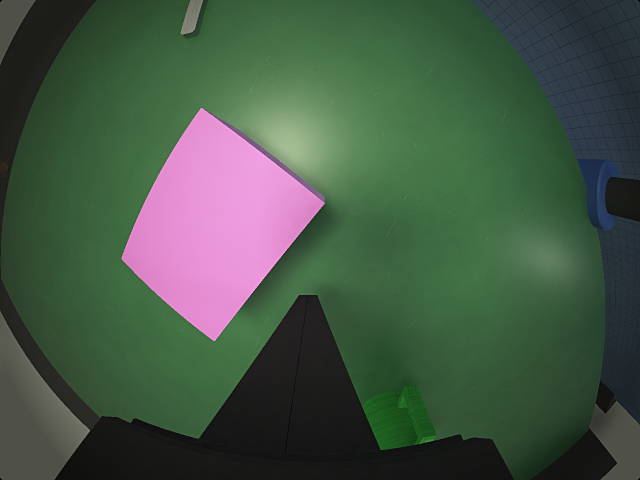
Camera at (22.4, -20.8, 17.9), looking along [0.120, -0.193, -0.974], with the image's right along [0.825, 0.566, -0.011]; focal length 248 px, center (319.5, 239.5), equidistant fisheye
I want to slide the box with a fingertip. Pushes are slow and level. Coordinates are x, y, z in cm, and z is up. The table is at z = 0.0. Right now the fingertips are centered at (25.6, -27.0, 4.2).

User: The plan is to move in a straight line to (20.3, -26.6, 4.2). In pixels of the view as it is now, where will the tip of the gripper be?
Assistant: (238, 245)

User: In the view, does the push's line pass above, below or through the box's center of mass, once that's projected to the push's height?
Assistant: Through it

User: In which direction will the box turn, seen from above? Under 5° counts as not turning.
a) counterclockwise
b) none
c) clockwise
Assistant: b

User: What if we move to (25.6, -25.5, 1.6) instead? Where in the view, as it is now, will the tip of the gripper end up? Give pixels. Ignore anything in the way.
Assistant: (322, 265)
